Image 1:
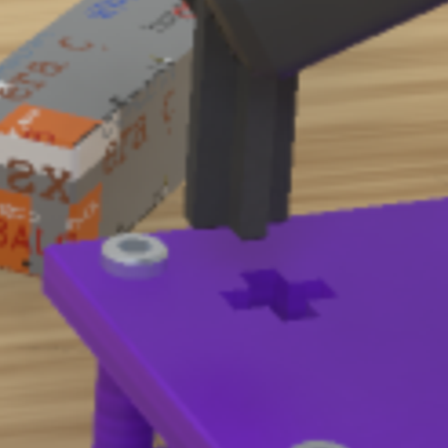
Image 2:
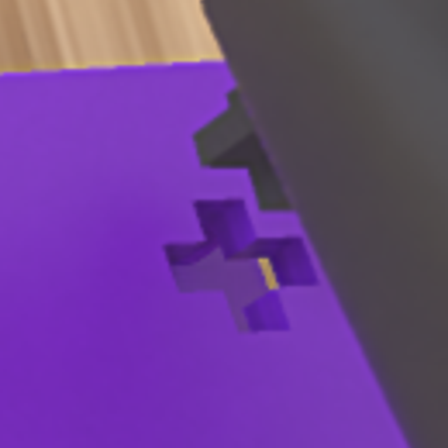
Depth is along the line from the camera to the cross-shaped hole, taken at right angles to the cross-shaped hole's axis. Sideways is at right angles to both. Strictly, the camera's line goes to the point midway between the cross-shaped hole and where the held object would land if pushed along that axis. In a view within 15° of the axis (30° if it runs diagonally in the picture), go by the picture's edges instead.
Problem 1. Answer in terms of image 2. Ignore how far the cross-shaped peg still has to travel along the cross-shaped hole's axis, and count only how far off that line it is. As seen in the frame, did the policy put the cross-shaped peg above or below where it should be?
Above
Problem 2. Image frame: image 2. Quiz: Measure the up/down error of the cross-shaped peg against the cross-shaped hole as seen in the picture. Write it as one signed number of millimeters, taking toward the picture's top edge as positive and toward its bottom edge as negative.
+4.6 mm
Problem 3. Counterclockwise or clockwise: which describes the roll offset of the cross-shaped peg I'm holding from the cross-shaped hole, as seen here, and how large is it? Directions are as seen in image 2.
Clockwise, 3.8°.
